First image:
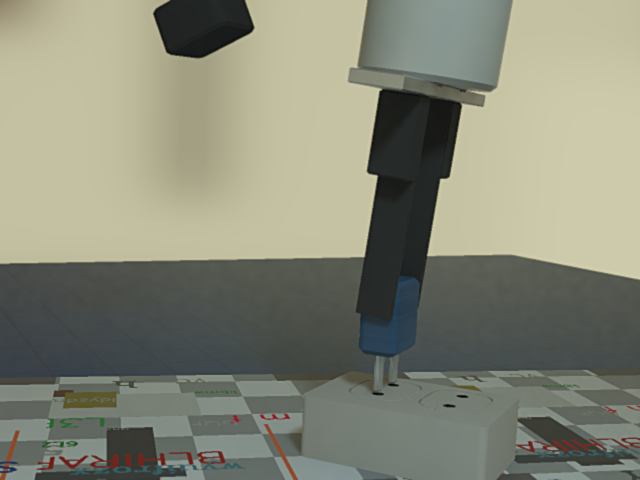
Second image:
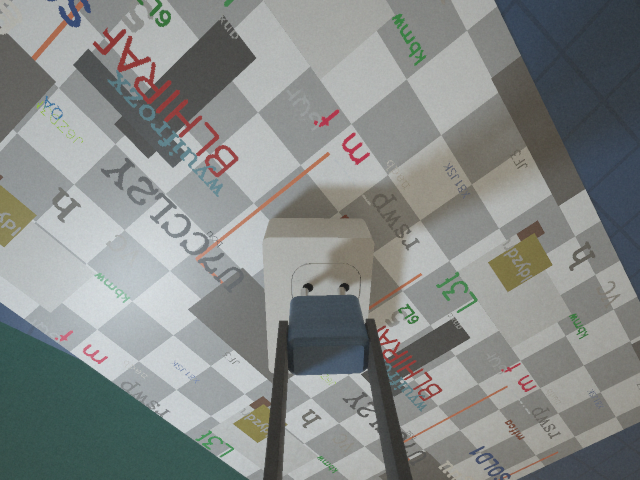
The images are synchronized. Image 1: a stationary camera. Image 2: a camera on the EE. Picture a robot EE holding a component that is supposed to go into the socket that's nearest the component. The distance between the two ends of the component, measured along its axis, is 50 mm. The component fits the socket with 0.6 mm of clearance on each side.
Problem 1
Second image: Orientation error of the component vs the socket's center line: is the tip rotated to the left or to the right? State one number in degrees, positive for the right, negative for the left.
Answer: 0
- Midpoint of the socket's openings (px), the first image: (385, 389)
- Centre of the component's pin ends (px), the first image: (385, 385)
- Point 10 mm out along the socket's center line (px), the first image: (386, 368)
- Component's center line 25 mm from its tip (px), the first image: (388, 333)
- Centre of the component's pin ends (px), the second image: (322, 290)
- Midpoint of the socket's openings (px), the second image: (326, 287)
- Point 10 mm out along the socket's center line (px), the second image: (327, 298)
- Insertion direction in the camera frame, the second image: [-0.03, -0.39, 0.92]
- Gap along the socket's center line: 2.2 mm
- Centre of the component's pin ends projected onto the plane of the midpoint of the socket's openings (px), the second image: (322, 288)
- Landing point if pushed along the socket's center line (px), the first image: (384, 390)

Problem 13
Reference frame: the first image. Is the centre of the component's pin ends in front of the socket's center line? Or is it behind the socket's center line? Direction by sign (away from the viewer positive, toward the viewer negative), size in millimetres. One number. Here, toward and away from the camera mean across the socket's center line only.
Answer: -1.8

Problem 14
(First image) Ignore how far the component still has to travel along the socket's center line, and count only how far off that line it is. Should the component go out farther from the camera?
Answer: Yes
